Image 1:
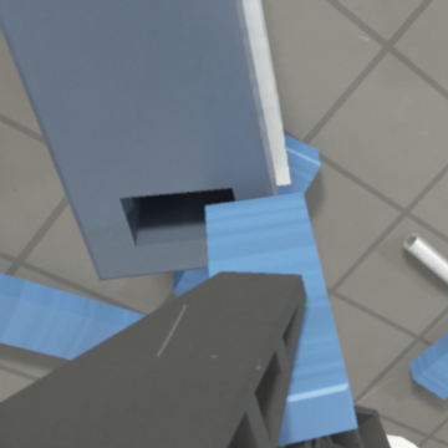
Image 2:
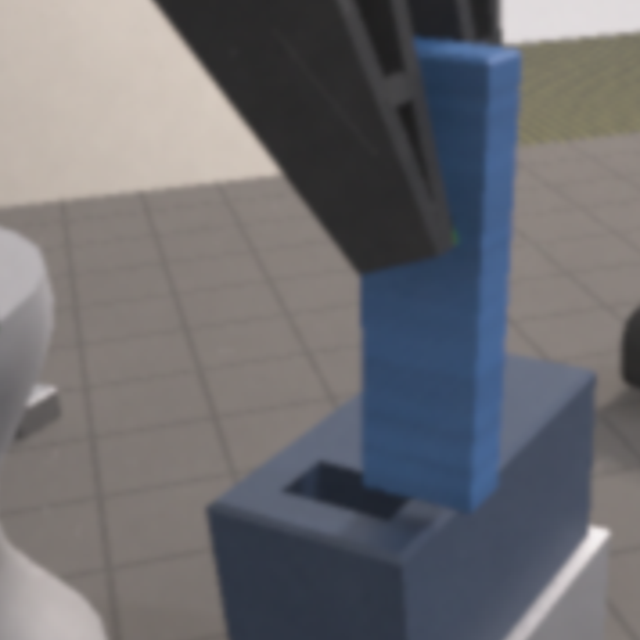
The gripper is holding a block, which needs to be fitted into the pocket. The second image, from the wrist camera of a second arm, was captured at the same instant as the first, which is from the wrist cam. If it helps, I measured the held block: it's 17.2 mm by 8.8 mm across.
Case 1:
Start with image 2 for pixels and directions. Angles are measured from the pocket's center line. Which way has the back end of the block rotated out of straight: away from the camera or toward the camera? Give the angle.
Away from the camera, 2°
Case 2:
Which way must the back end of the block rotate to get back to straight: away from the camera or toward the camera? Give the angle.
Toward the camera, 2°
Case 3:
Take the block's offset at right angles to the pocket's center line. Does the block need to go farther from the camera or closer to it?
Farther from the camera, by 7.1 mm.
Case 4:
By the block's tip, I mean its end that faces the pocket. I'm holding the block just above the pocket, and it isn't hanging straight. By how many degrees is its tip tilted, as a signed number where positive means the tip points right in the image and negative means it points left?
-3°
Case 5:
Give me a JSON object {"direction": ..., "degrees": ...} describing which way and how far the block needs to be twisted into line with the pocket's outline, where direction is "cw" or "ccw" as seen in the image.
{"direction": "cw", "degrees": 2}
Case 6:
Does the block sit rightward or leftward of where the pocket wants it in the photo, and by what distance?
Rightward, 11.4 mm
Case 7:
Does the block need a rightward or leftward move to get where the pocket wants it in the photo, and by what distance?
Leftward, 11.4 mm
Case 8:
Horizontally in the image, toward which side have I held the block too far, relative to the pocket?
The right.
